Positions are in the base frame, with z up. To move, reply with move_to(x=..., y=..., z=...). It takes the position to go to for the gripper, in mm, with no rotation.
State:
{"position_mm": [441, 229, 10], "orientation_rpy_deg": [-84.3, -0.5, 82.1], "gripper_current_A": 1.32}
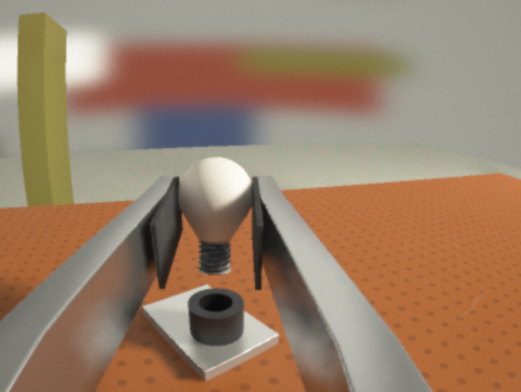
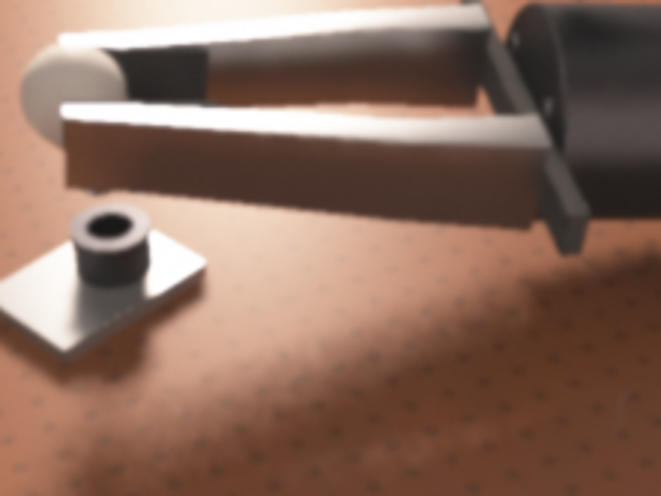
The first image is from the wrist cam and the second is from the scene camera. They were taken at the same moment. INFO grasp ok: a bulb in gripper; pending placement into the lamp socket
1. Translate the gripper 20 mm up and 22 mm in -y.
move_to(x=441, y=207, z=30)
